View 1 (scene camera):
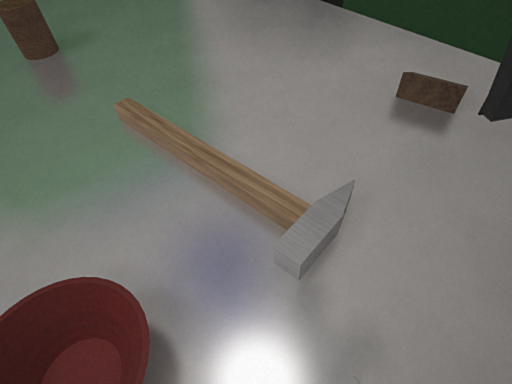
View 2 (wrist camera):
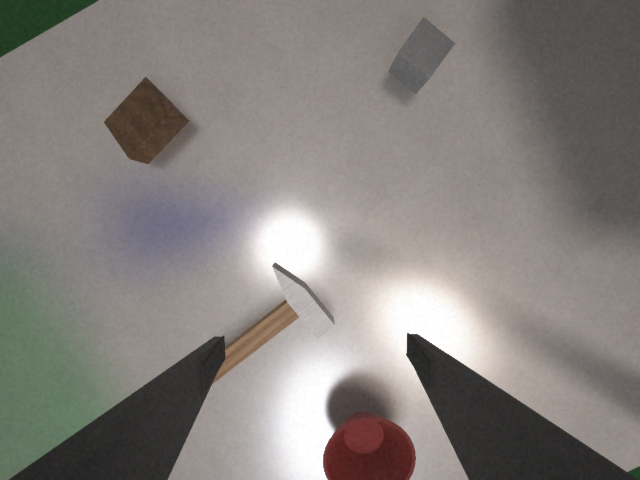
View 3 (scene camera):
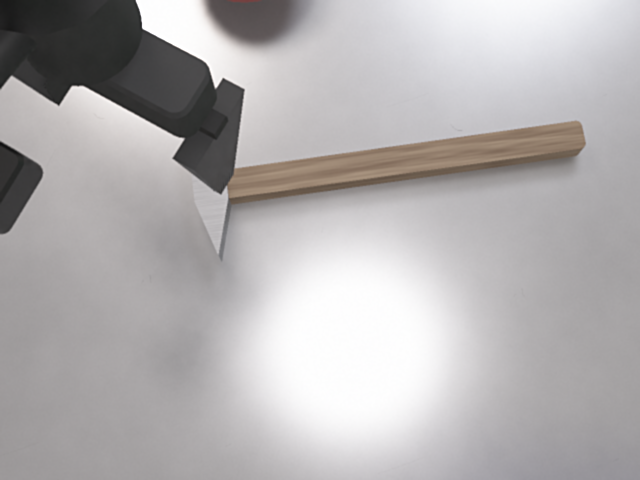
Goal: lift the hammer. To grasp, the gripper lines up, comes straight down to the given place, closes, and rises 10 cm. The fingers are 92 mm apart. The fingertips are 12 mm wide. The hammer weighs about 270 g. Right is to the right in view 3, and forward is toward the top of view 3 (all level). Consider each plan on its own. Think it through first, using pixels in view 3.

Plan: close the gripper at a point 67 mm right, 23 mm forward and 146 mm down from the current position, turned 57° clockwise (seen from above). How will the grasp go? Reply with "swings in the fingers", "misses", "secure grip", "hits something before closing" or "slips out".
Open fingertips: (281, 112) and (290, 246)
Their height above the table: -6 mm
Way in: a finger hits the table at (280, 246).
Answer: hits something before closing

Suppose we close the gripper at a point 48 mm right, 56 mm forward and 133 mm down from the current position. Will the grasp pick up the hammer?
Open fingertips: (196, 91) and (318, 156)
Their height above the table: 8 mm
Way in: a finger hits the hammer at (317, 156).
Answer: No.
